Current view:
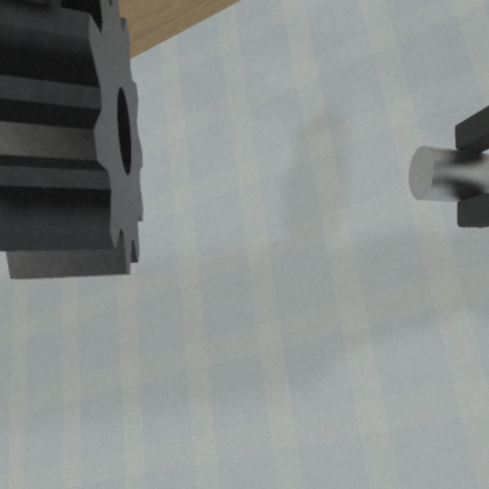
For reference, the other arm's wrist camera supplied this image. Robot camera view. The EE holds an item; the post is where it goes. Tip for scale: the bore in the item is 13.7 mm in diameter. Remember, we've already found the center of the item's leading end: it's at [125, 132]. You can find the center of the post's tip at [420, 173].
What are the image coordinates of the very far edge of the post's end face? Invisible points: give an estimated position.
[408, 171]
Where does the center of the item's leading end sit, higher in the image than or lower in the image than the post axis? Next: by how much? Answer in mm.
2 mm higher
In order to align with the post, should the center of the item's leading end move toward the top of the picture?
No
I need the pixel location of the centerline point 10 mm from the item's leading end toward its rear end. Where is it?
[45, 125]
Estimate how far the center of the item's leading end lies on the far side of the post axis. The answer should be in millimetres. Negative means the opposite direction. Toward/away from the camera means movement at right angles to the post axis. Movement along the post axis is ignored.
-7
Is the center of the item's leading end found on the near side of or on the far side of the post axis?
Near side
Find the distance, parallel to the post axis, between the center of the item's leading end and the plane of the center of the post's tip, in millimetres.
58 mm
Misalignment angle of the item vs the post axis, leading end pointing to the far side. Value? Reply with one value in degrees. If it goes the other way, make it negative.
3
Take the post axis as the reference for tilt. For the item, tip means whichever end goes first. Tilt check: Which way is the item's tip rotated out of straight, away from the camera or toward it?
The tip is rotated 3° away from the camera.
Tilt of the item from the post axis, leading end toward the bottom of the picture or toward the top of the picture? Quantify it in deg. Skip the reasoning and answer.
1° up
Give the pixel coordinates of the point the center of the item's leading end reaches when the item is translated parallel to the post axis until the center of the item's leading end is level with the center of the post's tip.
[436, 164]
